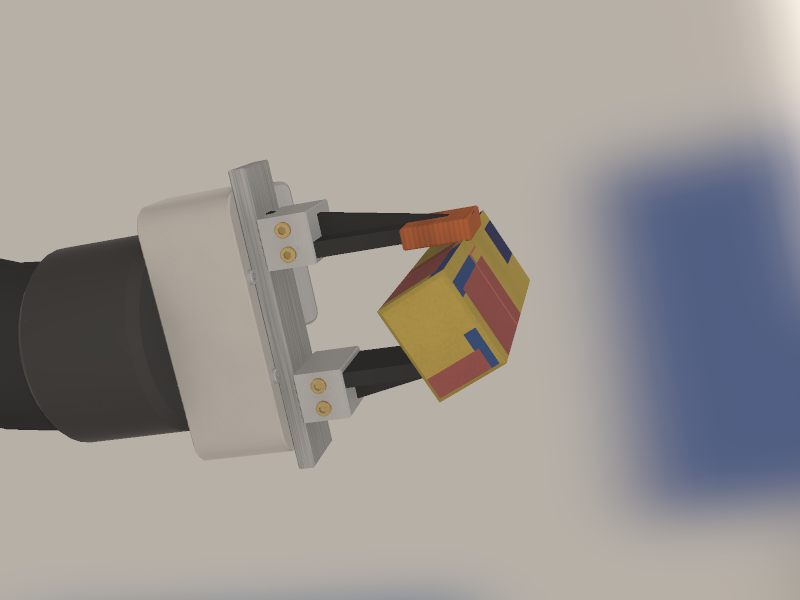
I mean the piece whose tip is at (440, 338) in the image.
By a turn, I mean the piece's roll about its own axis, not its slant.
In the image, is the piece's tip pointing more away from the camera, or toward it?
Toward
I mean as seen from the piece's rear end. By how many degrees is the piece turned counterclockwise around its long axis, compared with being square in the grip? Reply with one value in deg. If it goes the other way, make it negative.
-24
